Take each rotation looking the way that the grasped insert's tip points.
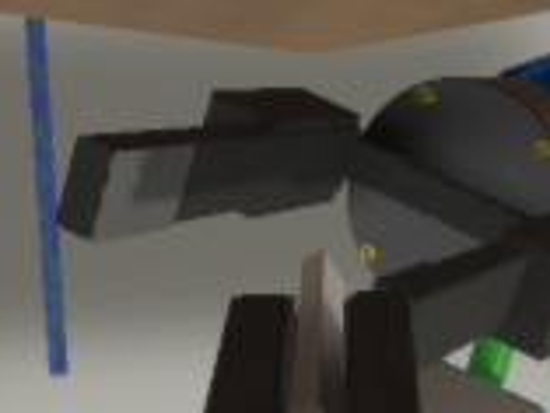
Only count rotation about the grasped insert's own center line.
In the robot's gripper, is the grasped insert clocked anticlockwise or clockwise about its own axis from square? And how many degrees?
anticlockwise, 26 degrees
